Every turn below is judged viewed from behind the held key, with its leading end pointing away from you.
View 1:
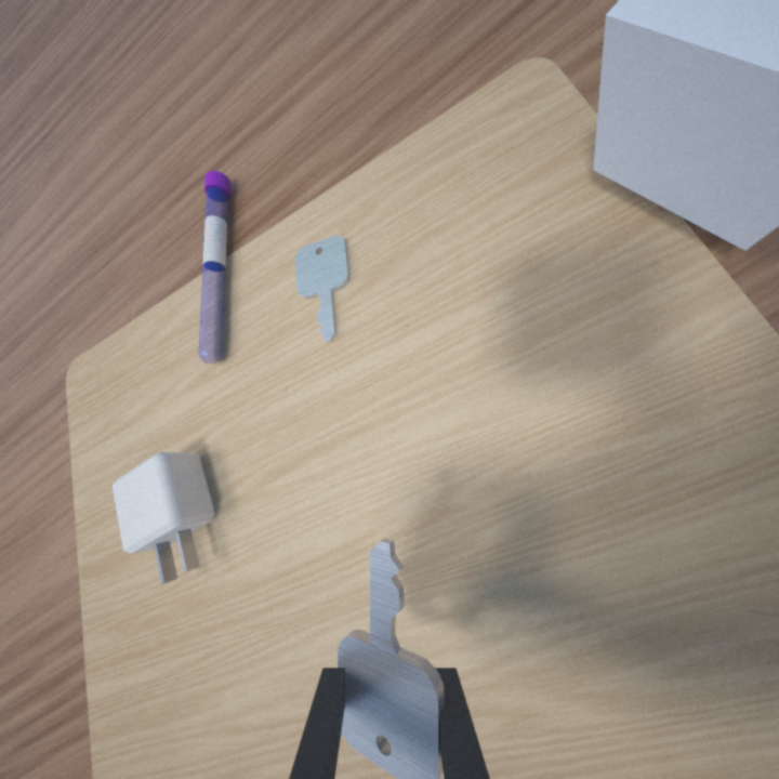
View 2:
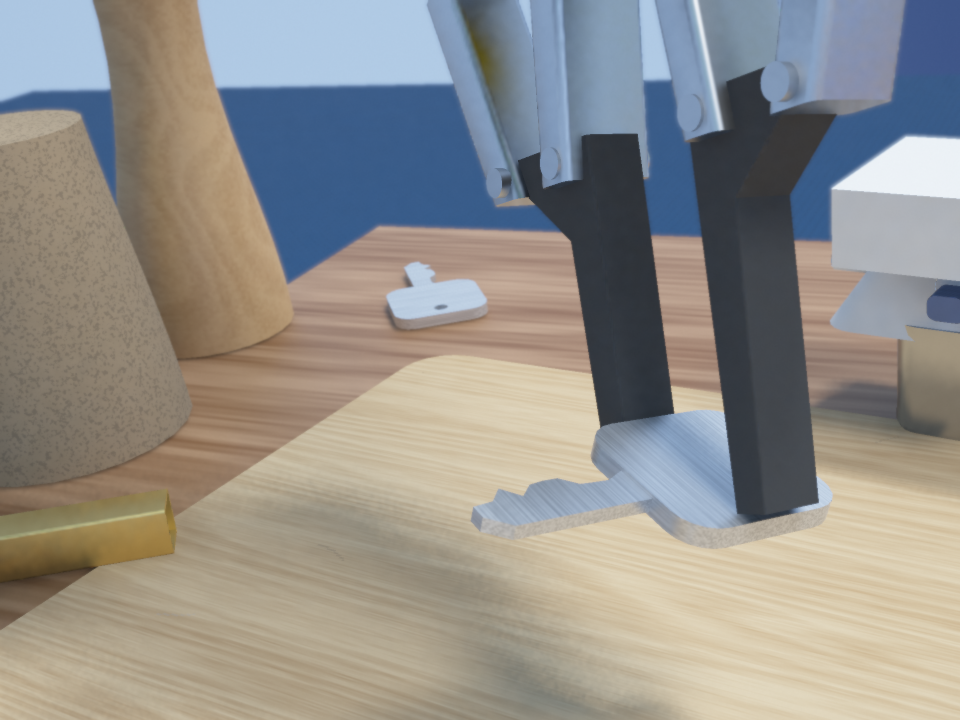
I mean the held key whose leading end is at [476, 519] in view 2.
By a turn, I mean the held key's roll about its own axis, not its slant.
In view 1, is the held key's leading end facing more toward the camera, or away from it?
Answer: Toward
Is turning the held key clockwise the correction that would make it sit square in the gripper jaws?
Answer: Yes
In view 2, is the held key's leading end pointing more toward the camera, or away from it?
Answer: Toward
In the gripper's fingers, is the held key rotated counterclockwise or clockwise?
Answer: Counterclockwise
